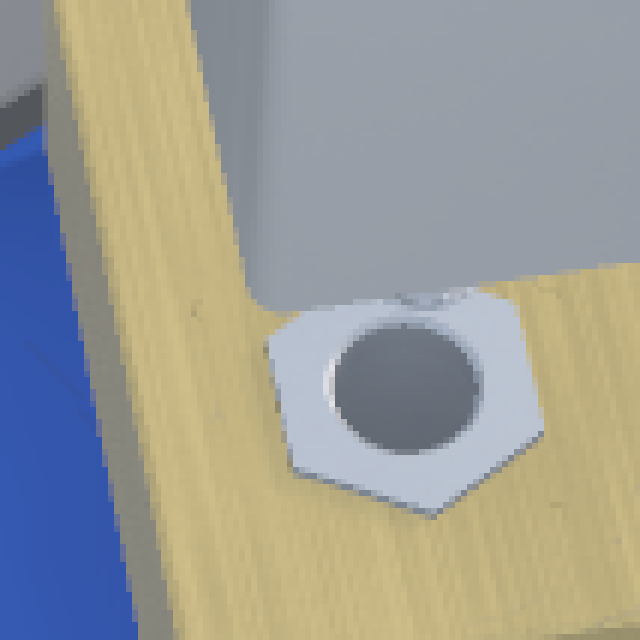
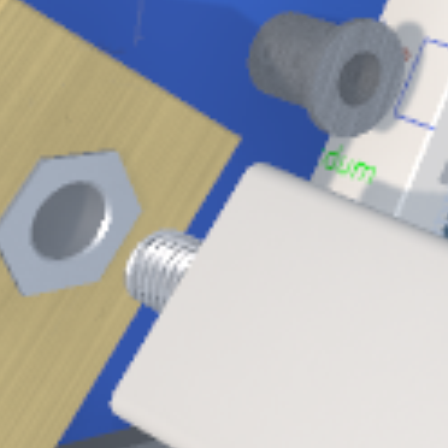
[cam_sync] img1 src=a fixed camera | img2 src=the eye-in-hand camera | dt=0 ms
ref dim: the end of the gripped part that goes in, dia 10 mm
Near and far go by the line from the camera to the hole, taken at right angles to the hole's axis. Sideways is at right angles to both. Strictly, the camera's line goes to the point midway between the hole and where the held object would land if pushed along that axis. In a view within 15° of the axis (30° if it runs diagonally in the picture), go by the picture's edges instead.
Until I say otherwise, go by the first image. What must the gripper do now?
It's lined up and straight, so guide it straight in.
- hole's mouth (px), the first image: (405, 383)
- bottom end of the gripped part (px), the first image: (420, 253)
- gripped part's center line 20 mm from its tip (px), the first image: (437, 101)
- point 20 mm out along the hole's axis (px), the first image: (420, 245)
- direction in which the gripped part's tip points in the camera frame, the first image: [0.02, 0.45, 0.89]
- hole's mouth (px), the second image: (71, 222)
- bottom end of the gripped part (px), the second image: (156, 264)
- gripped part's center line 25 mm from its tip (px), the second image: (285, 328)
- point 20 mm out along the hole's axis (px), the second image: (162, 267)
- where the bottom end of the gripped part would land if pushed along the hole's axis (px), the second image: (71, 222)
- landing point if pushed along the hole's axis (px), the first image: (405, 383)
